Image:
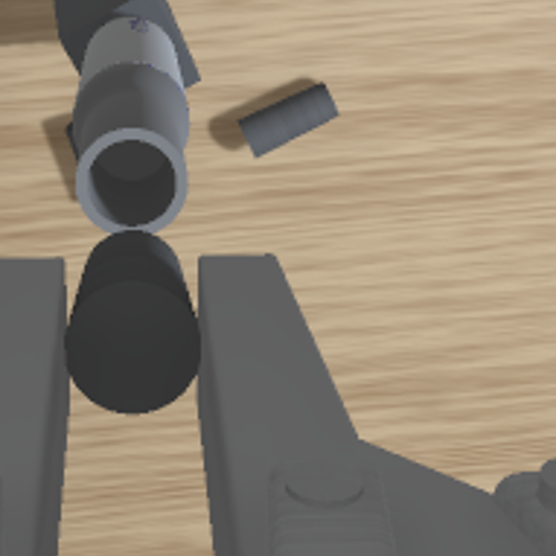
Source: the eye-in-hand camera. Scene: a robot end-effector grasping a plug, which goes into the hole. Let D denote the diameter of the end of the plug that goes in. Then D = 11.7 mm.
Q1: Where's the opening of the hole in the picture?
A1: [131, 183]

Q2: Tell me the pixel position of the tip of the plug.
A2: [132, 278]

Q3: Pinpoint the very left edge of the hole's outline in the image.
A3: [86, 183]

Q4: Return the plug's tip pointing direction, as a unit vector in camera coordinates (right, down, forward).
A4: [0.00, -0.19, 0.98]

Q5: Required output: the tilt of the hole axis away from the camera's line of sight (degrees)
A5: 14°

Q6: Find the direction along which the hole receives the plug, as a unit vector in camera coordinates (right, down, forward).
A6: [0.00, -0.28, 0.96]

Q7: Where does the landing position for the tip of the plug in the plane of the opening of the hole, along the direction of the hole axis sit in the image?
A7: [131, 188]

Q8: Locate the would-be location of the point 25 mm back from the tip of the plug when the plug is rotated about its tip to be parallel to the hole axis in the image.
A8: [133, 365]

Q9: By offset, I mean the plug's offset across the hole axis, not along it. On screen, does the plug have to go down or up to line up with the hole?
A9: Up

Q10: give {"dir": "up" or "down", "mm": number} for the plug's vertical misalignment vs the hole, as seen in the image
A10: {"dir": "down", "mm": 0.7}

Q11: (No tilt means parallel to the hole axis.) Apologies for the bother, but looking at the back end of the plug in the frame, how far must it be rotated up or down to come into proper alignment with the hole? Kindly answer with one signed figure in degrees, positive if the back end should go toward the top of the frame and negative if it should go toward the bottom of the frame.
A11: -5°

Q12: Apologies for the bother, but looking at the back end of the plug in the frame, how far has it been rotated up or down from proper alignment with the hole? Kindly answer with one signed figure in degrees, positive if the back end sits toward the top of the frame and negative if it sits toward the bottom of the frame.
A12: +5°
